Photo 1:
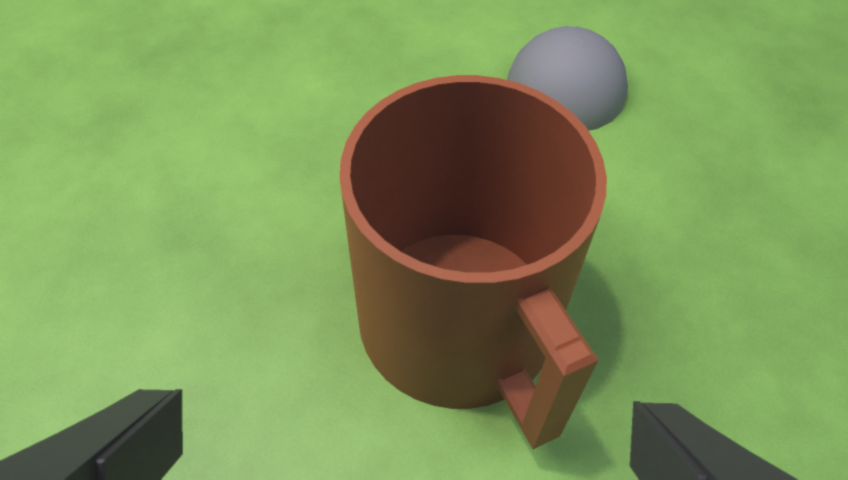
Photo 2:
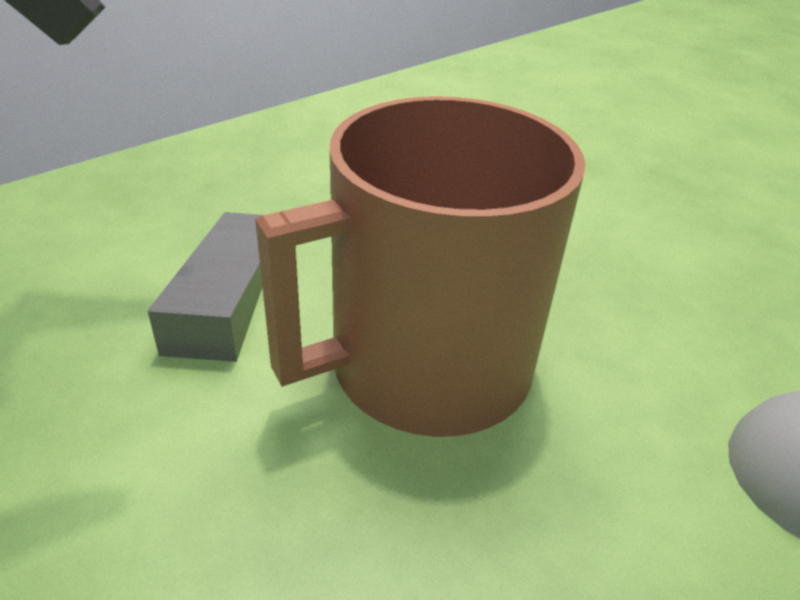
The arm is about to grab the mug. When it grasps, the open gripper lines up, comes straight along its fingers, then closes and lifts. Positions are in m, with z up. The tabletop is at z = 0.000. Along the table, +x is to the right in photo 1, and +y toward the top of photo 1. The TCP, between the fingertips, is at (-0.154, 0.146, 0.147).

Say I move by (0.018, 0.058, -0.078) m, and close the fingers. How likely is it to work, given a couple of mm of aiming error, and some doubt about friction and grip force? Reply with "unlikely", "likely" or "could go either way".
likely

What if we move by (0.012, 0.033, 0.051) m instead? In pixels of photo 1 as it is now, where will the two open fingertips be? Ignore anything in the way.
(210, 118) and (745, 131)
